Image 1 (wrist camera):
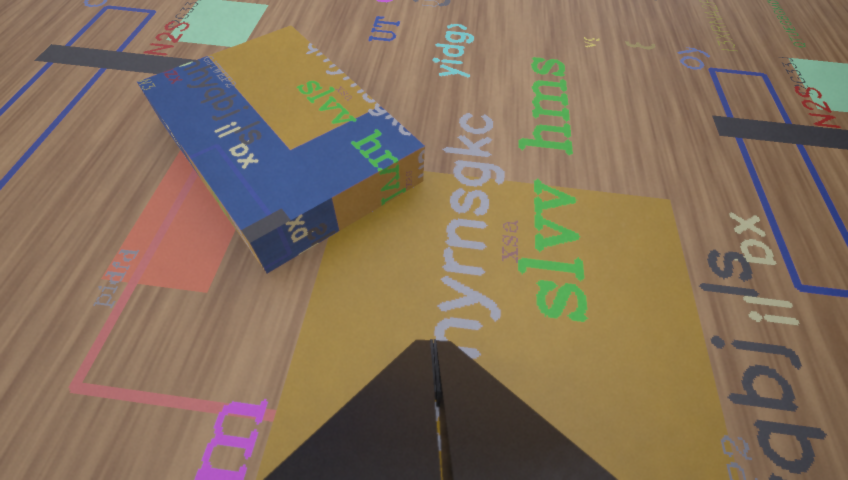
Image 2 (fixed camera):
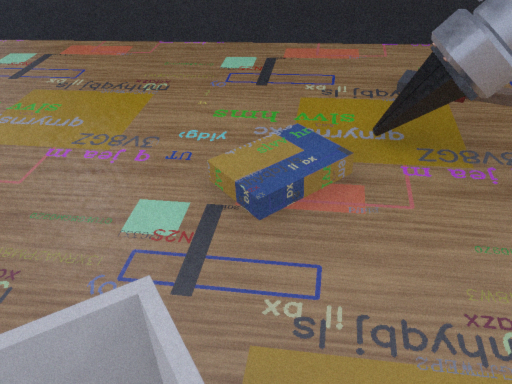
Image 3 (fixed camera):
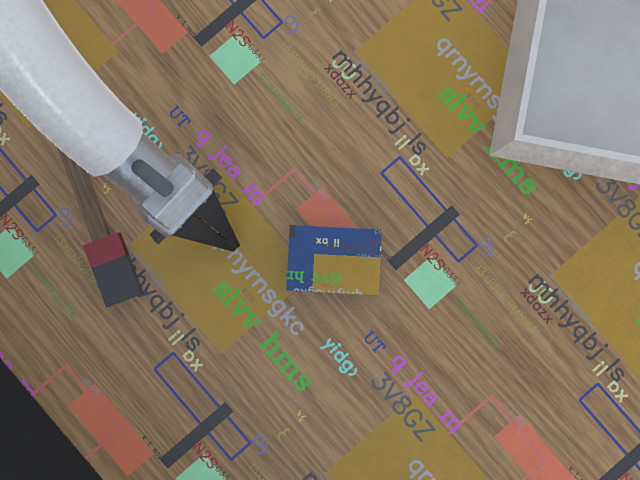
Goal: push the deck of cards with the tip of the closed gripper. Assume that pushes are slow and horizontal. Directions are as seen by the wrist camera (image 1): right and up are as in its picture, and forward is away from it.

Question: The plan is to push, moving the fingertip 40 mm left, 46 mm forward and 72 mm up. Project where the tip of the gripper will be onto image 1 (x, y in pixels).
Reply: (331, 141)

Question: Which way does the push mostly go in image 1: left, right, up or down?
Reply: up

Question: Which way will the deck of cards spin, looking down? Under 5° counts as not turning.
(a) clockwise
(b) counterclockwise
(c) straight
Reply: b
